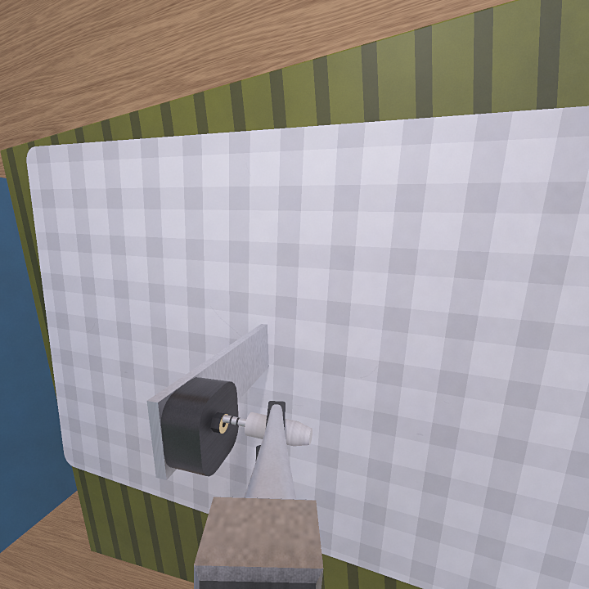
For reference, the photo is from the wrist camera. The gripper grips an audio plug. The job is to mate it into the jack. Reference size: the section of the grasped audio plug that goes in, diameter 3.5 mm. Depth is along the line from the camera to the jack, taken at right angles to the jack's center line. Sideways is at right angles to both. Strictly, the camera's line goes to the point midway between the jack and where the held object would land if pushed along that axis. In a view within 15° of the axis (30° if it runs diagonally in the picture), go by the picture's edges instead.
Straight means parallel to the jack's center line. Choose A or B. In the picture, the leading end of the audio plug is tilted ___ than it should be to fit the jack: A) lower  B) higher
B

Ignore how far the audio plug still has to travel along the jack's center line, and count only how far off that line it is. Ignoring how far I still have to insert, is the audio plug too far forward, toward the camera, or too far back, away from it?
It's too far forward.

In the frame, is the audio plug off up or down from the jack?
up

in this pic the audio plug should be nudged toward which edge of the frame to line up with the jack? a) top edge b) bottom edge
b

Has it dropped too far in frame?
No
